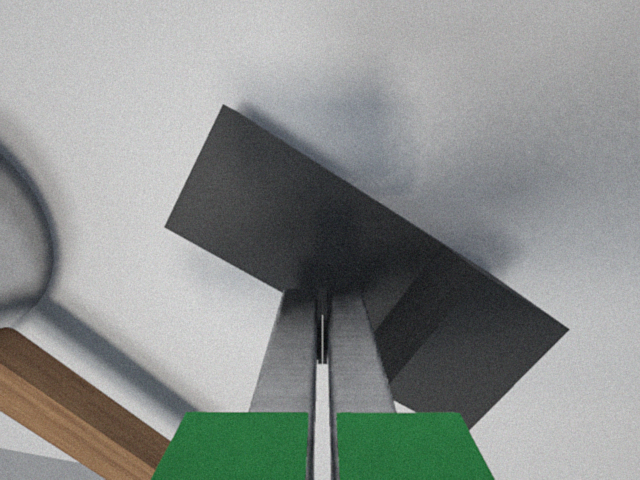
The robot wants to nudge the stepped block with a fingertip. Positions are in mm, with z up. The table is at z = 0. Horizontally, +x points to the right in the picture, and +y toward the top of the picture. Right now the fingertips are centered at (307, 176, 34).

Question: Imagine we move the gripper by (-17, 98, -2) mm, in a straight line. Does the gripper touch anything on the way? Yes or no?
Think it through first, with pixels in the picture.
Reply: Path of the gripper's tip: (322, 307) to (268, 18)
Height above the table: 34 mm to 31 mm
Nothing is in the way.
Answer: No
